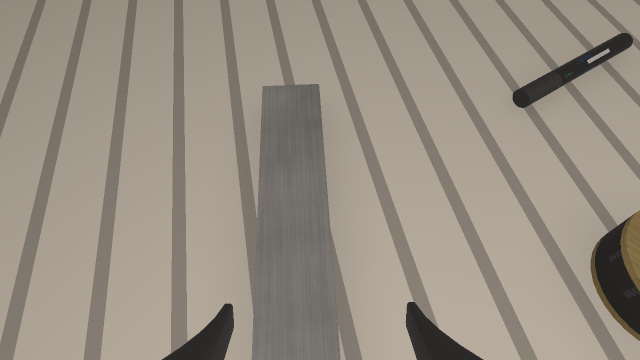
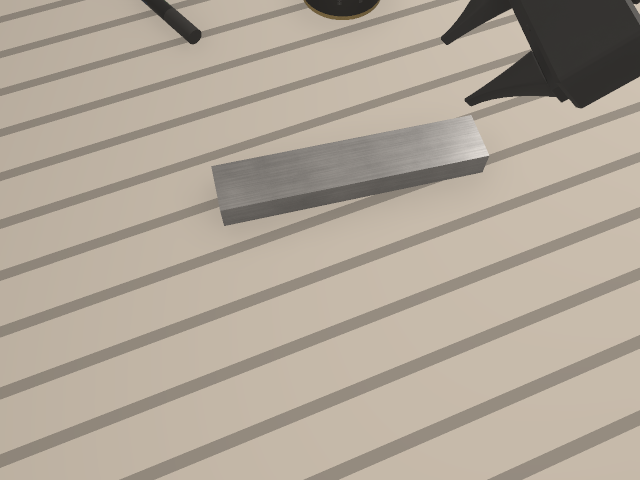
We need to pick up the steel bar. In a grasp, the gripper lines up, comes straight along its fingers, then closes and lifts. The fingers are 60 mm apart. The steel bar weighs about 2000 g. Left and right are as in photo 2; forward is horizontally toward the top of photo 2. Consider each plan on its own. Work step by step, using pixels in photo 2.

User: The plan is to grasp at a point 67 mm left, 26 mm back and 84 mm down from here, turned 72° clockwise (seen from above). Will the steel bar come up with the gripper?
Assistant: Open fingertips: [330, 176] and [390, 148]
Their height above the table: 15 mm
Way in: a finger hits the steel bar at [406, 157].
Answer: No

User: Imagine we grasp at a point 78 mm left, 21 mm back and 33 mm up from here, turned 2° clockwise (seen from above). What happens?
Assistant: Open fingertips: [349, 30] and [364, 94]
Their height above the table: 133 mm
Way in: clear.
Between the pads: nothing. They close 135 mm to the side of it.
Answer: The fingers miss it, and close on air.
